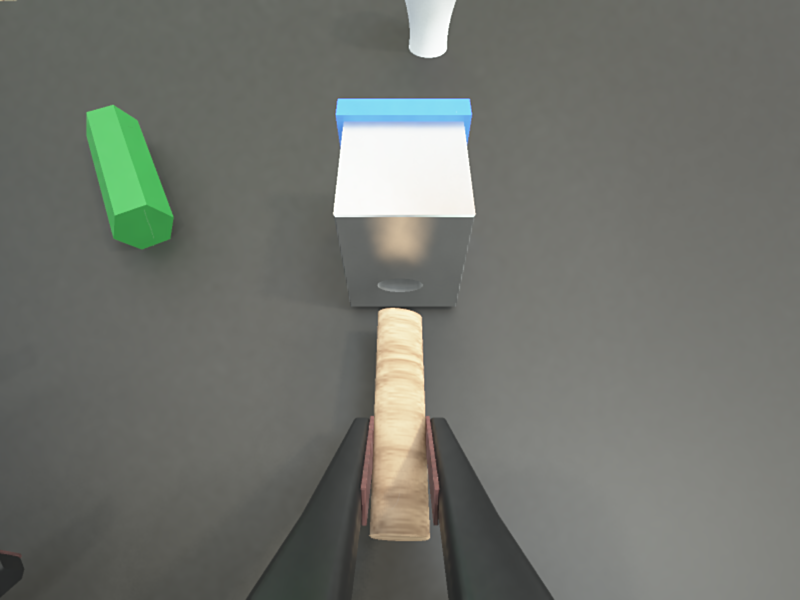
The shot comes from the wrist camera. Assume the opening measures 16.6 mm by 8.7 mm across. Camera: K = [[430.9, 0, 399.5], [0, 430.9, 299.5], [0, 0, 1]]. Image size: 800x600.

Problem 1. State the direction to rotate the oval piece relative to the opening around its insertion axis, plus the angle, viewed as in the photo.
counterclockwise, 14°
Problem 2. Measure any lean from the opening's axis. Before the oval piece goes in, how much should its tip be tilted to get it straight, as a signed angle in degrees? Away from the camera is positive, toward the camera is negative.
-6°
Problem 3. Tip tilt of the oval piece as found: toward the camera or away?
As found, the tip is tilted 6° away from the camera.
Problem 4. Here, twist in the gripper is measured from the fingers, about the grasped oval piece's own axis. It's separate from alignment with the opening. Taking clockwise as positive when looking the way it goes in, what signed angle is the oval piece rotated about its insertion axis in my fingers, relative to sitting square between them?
14°
